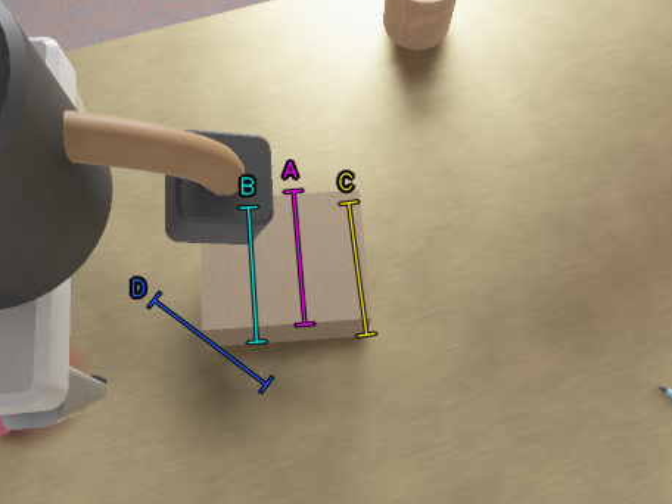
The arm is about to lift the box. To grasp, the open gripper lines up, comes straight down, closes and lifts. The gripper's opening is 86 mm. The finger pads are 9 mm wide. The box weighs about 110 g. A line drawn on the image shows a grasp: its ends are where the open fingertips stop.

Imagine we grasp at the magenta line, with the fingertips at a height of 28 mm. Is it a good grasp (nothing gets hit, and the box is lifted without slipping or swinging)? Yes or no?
No
